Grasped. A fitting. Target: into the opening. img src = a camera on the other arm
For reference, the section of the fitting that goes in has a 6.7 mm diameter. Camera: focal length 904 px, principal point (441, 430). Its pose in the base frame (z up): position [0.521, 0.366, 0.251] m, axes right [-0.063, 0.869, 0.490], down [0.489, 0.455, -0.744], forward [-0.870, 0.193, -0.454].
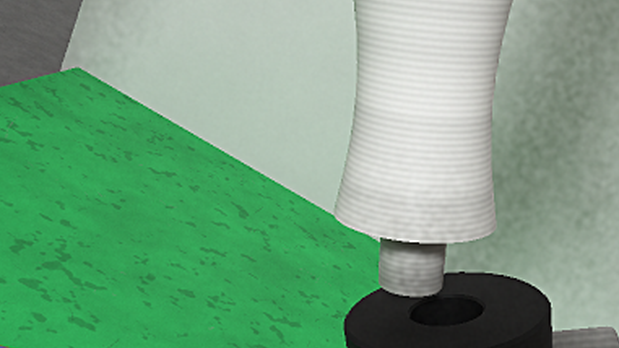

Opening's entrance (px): (446, 309)
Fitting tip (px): (410, 285)
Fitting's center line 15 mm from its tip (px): (421, 135)
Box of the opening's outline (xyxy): [410, 295, 483, 325]
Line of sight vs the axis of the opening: 67°
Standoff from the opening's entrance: 3 mm
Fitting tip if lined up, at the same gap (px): (444, 285)
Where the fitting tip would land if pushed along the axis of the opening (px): (412, 309)

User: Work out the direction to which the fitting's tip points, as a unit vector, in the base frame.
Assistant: [0.01, 0.41, -0.91]

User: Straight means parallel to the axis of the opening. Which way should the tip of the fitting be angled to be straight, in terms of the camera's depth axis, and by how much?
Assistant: Away from the camera, 2°

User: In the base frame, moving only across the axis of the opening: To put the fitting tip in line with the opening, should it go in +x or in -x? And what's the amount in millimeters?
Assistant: 1 mm +x

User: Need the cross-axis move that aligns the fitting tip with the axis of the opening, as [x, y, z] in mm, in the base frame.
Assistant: [0.6, 3.0, 2.0]

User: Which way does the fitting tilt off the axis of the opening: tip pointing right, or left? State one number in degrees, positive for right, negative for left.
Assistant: -10

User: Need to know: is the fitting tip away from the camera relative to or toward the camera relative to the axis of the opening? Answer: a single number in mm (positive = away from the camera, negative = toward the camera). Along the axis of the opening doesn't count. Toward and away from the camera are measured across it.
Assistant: 1
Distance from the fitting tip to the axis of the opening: 4 mm
